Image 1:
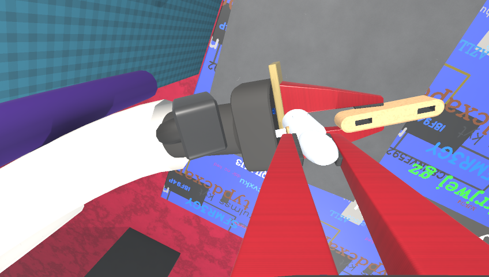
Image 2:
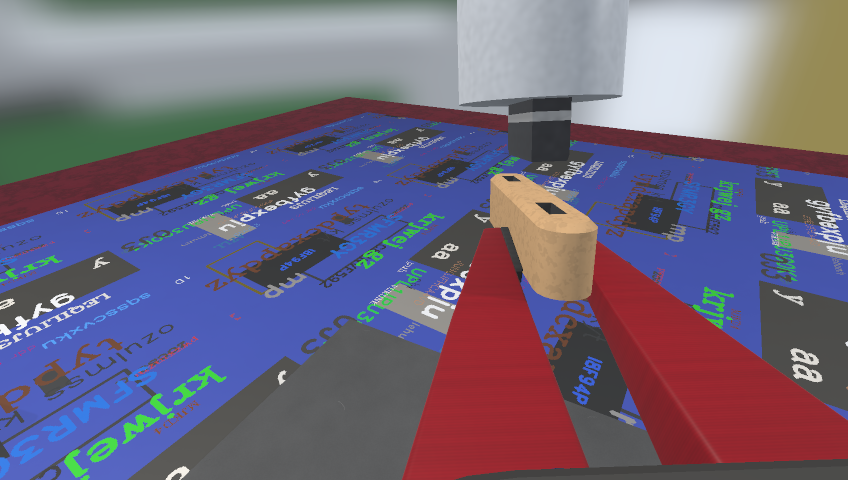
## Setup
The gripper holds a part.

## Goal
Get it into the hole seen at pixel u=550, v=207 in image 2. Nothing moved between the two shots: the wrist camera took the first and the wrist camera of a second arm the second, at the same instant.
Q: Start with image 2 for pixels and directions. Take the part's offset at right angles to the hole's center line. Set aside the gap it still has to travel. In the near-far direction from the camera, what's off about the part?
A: It's too near the camera.

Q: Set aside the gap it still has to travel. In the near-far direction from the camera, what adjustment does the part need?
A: Move it farther from the camera.

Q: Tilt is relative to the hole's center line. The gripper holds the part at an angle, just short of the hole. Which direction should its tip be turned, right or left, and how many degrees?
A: Left, 1.6 degrees

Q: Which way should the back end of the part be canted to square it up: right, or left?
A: It should be canted right.

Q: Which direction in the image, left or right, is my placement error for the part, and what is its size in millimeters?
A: Left, 2.5 mm

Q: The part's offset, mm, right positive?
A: -2.5 mm
